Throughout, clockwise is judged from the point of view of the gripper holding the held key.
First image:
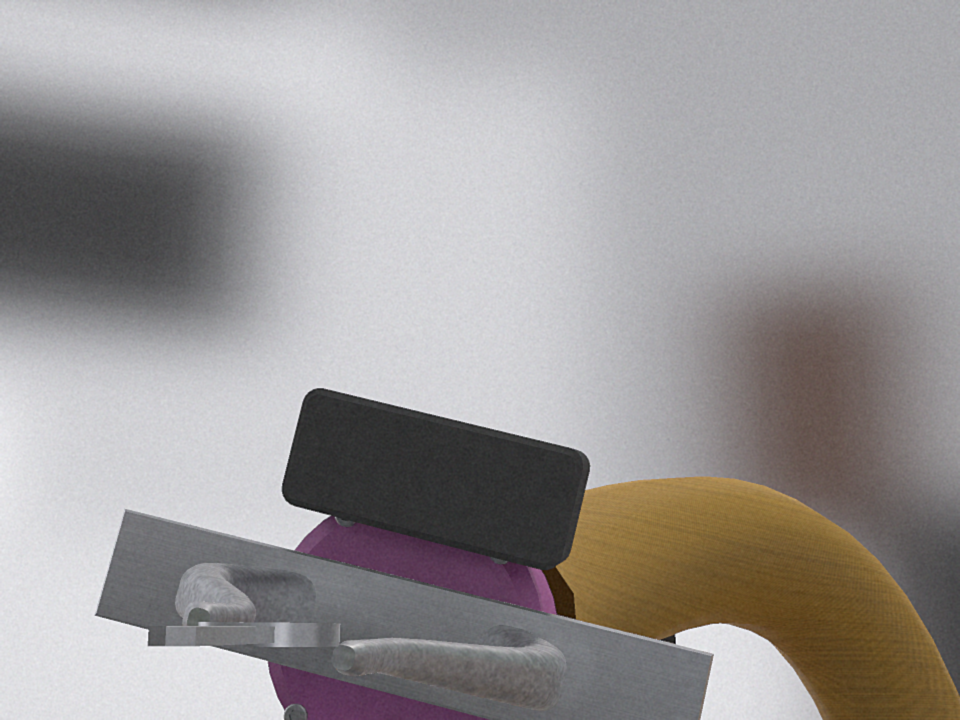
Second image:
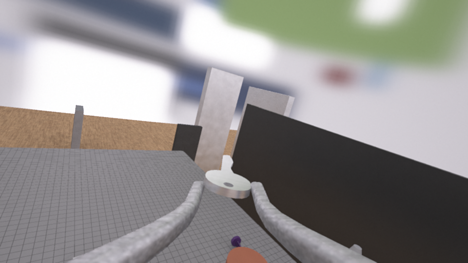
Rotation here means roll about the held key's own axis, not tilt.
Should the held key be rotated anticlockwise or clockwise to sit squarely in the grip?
anticlockwise
